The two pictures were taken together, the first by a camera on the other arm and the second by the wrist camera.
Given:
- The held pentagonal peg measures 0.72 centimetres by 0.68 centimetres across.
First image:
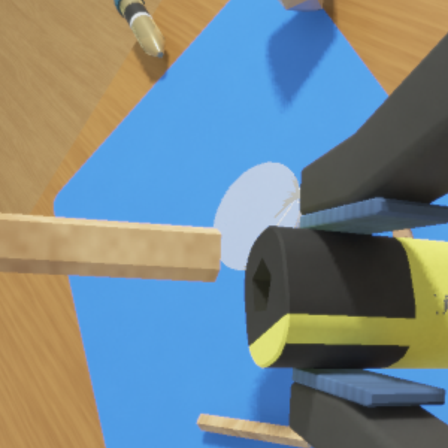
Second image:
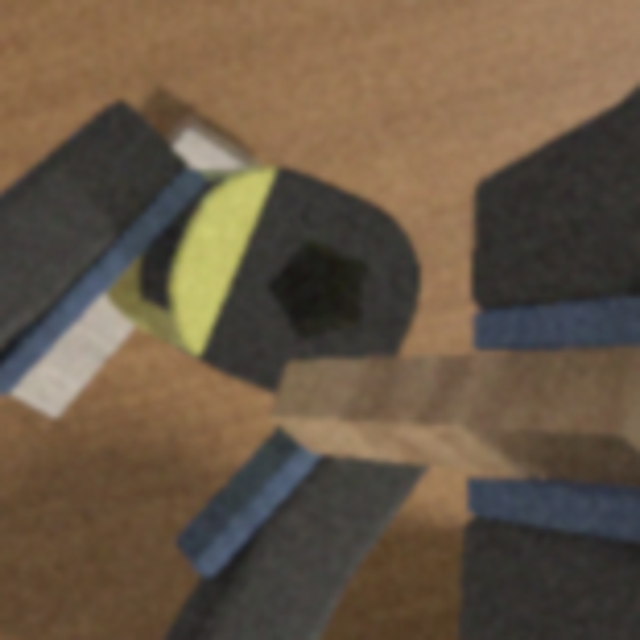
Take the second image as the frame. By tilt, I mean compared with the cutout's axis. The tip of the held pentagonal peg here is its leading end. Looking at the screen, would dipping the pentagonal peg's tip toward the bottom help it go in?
No
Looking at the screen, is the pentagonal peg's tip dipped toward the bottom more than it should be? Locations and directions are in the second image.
Yes
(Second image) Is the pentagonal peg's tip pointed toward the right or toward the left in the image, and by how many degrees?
Toward the left, 5.1°
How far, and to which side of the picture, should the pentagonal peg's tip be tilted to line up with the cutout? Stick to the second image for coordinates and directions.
5.1° to the right
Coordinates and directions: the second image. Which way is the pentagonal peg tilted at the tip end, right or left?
Left
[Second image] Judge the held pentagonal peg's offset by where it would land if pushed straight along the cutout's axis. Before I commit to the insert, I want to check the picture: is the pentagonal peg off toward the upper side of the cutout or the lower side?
It's off toward the lower side in the picture.
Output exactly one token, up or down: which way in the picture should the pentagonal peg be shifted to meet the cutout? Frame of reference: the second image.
up
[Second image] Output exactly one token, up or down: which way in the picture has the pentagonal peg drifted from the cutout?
down
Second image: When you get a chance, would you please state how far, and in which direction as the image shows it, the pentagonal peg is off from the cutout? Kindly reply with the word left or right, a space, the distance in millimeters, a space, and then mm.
left 3 mm
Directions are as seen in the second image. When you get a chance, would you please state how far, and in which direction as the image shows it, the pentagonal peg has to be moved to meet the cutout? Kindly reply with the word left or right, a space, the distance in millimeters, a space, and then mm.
right 3 mm
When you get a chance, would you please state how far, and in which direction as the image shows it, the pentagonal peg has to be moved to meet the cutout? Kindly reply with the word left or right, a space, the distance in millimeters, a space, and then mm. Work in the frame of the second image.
right 3 mm
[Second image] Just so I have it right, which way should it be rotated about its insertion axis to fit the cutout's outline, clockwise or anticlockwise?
Clockwise
